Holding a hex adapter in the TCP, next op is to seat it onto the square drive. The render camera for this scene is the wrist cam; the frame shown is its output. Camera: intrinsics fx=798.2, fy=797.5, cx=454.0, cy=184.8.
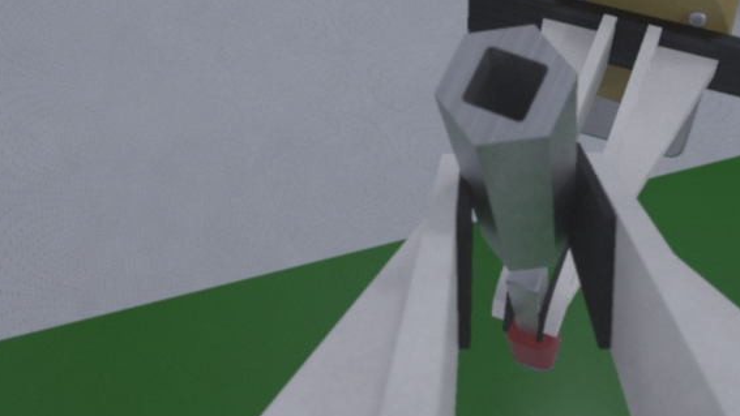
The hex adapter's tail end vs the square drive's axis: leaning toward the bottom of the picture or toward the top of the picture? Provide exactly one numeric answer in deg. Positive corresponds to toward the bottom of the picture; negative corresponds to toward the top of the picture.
0

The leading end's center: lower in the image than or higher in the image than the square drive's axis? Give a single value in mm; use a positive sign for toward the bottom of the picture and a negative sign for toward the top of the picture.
0.9

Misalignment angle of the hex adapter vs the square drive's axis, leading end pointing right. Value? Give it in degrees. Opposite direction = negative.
1

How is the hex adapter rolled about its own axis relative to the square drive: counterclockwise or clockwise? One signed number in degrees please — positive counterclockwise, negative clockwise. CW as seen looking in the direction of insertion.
-6

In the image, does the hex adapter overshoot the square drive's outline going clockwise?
Yes.

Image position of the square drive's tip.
[526, 271]

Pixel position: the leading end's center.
[527, 230]

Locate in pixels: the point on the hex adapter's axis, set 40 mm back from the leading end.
[510, 120]

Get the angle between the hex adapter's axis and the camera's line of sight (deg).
17°

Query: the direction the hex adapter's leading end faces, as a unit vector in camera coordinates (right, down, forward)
[0.13, 0.35, 0.93]

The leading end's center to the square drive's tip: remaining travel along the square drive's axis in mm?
Can't tell exactly from nearly end-on: about 16 to 32 mm. A side view would settle it.

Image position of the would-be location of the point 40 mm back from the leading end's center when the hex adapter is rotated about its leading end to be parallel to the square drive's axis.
[515, 121]

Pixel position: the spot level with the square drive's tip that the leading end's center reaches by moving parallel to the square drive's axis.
[532, 275]

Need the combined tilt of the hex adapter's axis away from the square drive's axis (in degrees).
1°
